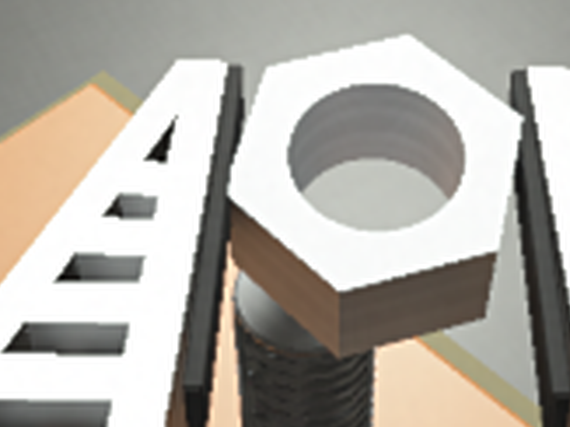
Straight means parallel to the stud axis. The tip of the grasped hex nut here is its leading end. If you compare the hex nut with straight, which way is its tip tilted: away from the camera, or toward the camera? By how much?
Away from the camera, 8 degrees

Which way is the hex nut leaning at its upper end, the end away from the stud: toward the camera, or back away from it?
Toward the camera

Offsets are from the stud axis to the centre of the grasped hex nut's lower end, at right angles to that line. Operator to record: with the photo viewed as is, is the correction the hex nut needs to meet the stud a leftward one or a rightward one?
Leftward
